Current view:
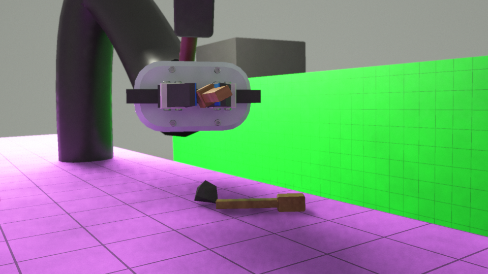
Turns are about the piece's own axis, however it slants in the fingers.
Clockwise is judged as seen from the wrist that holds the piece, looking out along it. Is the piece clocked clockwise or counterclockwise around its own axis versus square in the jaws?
Clockwise
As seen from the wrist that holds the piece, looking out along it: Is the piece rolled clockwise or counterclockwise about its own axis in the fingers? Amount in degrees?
26.8 degrees clockwise
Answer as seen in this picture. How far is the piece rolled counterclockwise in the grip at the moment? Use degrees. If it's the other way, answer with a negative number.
+26.8
